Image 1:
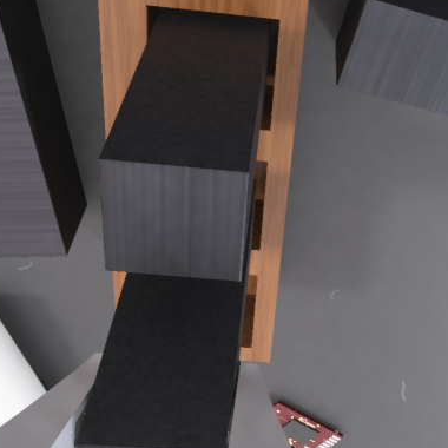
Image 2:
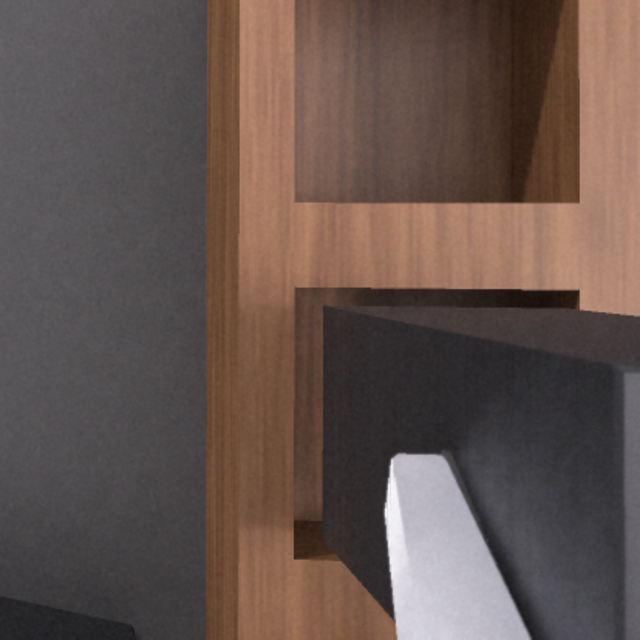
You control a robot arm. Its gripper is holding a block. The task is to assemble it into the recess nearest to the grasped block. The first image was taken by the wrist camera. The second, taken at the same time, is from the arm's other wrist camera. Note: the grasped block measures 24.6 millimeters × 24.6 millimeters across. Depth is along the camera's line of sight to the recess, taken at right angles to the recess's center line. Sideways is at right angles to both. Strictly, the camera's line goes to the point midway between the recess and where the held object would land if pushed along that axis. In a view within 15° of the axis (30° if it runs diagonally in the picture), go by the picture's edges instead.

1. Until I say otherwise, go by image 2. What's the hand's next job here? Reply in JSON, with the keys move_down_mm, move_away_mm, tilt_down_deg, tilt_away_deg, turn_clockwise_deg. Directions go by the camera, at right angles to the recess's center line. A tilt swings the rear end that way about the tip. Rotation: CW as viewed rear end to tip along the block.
{"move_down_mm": 0.5, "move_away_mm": 0.3, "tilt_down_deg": 0, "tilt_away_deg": 0, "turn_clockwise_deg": 0}
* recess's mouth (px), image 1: [207, 202]
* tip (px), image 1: [205, 212]
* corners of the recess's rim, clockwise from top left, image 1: [148, 150], [267, 161], [260, 250], [150, 241]
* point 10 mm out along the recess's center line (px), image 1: [202, 227]
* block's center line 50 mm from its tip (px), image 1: [177, 362]
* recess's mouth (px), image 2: [435, 426]
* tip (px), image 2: [443, 424]
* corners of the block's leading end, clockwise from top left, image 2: [322, 305], [567, 308], [567, 546], [321, 538]
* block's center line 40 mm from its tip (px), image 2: [583, 489]
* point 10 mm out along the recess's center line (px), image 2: [461, 438]
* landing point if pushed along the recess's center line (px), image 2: [434, 420]
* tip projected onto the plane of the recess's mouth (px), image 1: [207, 204]
